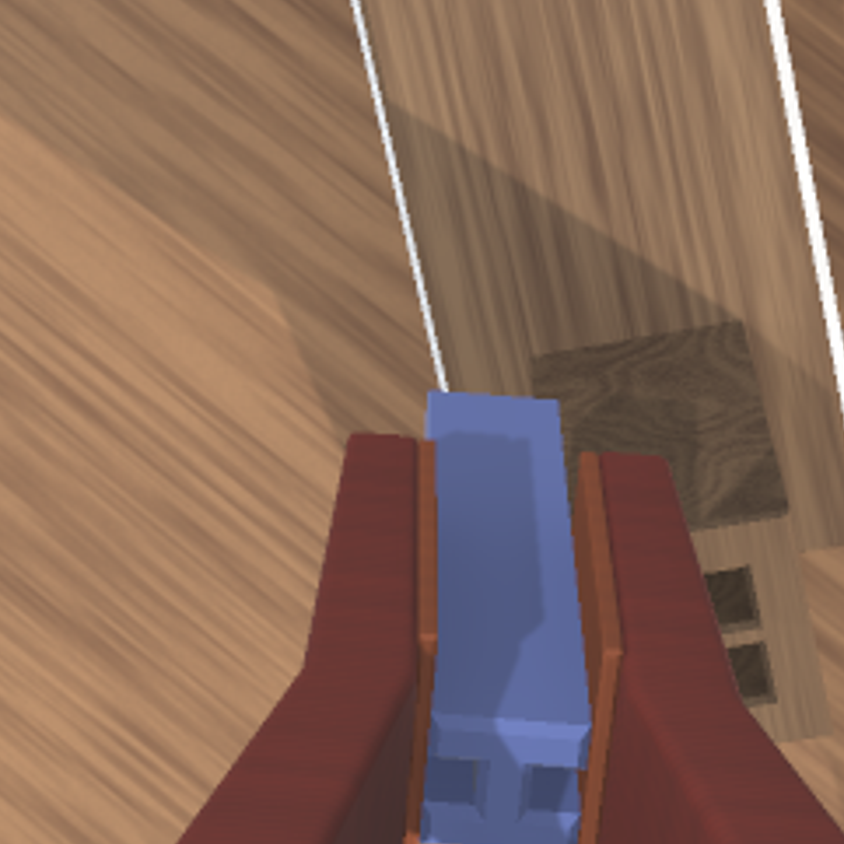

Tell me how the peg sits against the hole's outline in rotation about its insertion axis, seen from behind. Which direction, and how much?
Clockwise, 16.7 degrees
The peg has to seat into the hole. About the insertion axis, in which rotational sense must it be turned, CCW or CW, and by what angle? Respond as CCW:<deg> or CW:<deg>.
CCW:16.7
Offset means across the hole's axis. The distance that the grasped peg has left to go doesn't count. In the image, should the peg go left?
No
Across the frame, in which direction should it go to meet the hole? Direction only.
right
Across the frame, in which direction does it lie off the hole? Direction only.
left
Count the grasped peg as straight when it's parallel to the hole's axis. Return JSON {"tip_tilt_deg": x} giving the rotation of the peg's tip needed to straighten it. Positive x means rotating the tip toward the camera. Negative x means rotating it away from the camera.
{"tip_tilt_deg": -6.3}
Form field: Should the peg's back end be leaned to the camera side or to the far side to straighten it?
The back end should be leaned 6.3° to the camera side.
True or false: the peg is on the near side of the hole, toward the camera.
True
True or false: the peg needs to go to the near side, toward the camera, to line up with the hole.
False
